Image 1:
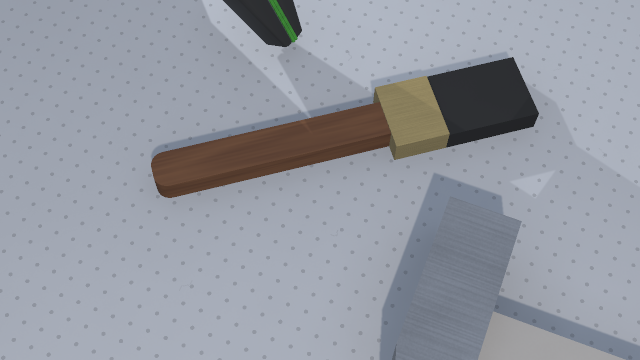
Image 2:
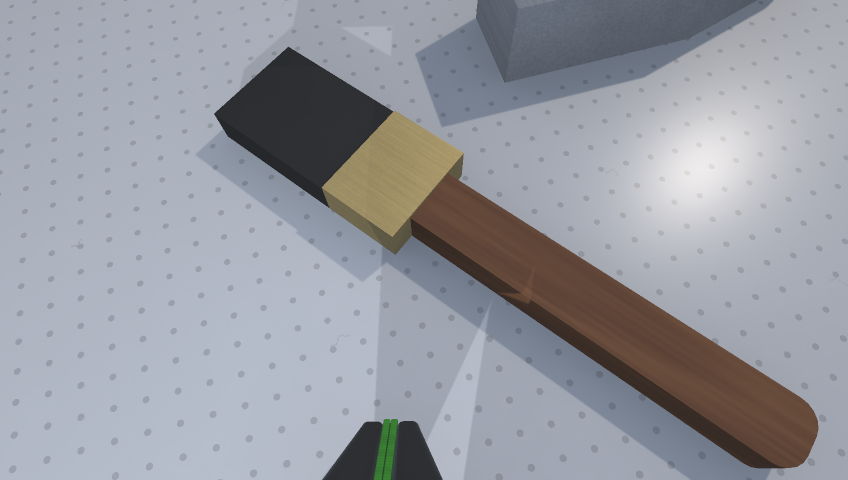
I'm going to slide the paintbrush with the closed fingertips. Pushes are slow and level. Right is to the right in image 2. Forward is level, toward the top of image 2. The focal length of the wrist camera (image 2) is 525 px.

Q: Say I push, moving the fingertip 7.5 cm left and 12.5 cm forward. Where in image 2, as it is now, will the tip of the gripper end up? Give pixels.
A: (181, 55)

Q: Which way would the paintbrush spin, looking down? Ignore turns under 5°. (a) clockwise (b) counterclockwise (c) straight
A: c
